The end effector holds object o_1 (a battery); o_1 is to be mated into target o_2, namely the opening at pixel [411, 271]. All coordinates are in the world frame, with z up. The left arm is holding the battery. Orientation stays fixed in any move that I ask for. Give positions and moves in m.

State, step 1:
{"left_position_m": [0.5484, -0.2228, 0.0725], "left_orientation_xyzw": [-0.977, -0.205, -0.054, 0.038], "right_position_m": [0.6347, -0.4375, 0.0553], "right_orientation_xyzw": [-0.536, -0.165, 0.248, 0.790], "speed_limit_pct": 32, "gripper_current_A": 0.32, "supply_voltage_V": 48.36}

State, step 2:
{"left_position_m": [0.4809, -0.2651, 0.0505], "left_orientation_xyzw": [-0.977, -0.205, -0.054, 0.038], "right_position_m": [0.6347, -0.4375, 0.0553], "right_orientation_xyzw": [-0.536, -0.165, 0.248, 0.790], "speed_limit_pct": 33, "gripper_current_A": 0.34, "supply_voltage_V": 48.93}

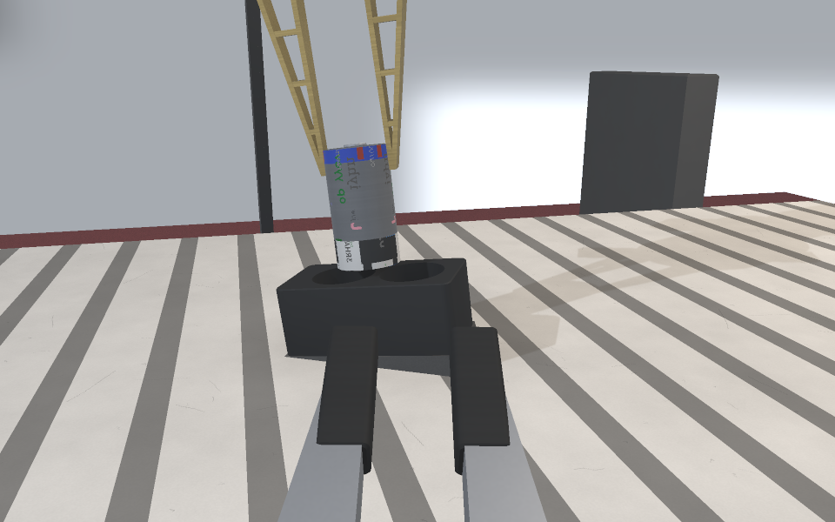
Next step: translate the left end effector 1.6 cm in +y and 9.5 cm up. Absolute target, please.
[0.4809, -0.2491, 0.1455]
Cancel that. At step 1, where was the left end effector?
[0.5484, -0.2228, 0.0725]
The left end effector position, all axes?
[0.4809, -0.2651, 0.0505]
